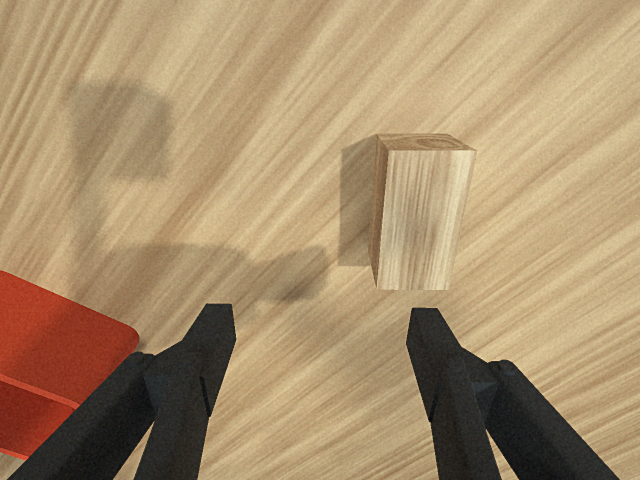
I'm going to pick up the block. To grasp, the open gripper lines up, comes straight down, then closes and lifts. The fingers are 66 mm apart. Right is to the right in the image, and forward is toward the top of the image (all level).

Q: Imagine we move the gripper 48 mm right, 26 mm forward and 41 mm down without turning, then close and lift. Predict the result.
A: The fingers miss it, and close on air.
